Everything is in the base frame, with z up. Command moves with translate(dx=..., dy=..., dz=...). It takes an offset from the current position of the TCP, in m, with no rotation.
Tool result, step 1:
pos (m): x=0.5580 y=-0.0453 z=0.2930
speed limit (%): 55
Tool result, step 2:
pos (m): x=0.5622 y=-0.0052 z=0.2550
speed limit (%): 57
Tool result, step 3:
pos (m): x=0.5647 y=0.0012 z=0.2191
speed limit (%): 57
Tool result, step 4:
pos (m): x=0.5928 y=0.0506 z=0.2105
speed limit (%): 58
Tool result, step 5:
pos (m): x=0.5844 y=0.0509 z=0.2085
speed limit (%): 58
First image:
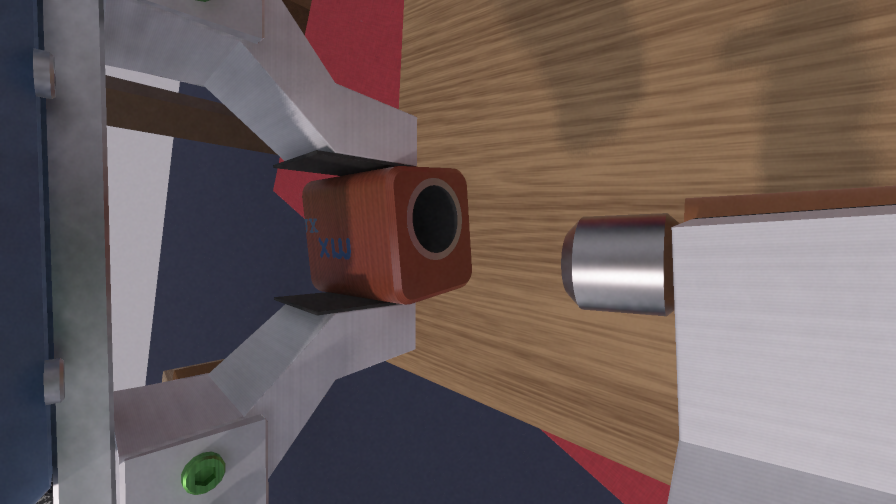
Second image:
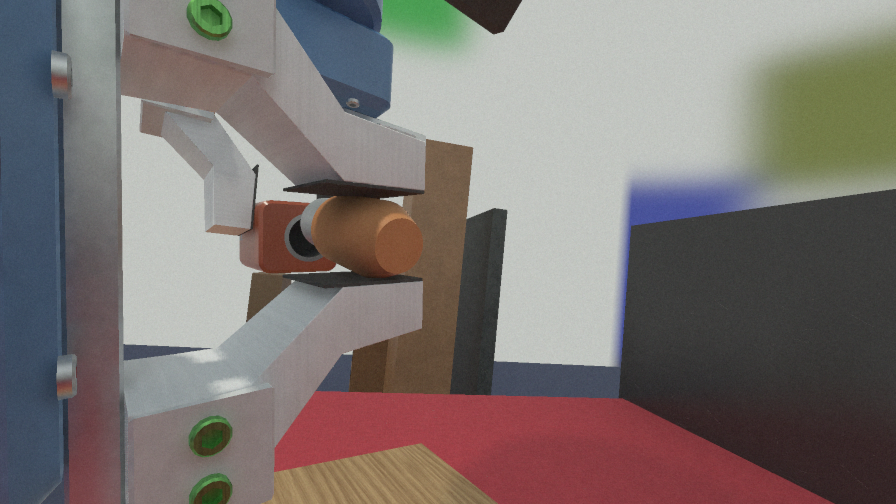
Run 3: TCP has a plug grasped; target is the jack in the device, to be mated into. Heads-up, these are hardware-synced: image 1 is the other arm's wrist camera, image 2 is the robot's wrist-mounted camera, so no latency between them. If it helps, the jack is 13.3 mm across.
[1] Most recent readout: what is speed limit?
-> 58%
